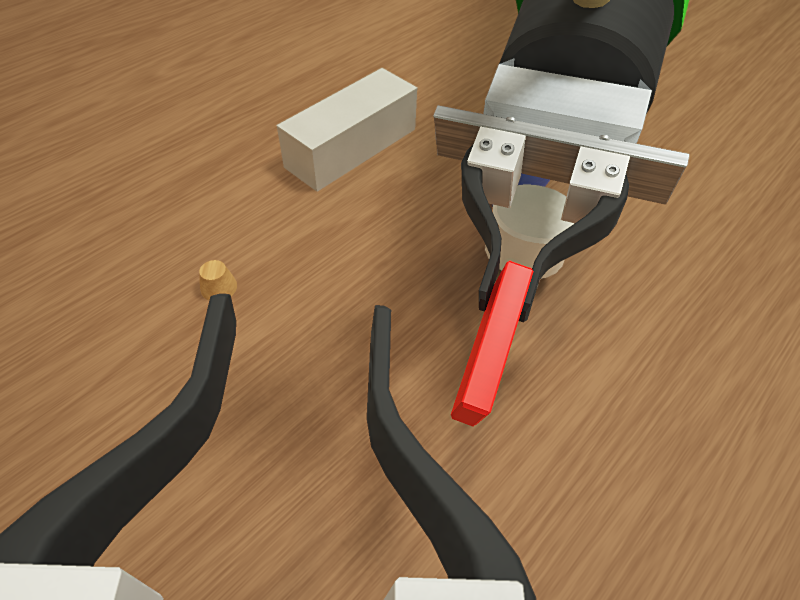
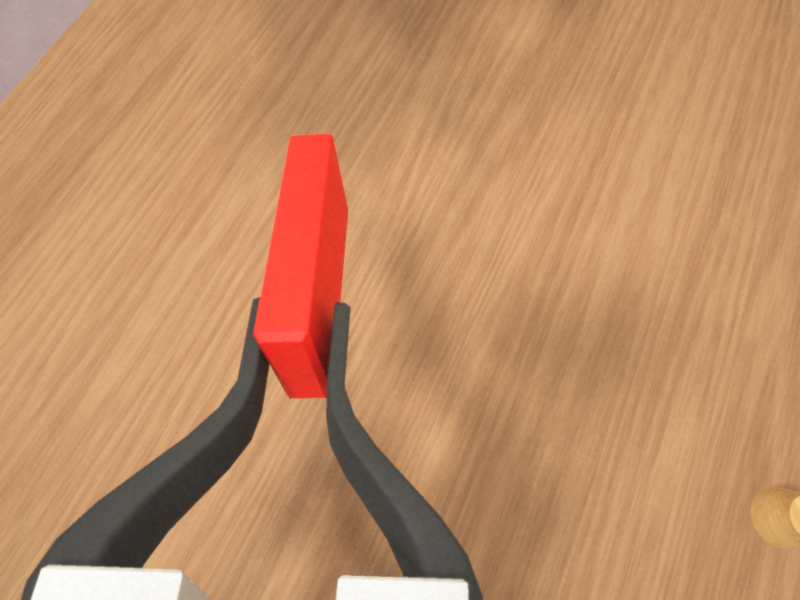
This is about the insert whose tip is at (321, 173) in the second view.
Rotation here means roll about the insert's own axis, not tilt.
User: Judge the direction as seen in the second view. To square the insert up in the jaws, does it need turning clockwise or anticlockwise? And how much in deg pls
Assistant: clockwise, 11 deg

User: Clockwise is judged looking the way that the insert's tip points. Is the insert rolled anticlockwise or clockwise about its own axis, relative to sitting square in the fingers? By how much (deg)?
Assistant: anticlockwise, 11 deg

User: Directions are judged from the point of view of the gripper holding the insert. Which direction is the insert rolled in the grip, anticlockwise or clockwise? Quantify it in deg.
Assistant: anticlockwise, 11 deg

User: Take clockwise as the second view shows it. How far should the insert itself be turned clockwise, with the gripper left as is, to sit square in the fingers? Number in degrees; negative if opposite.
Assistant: 11
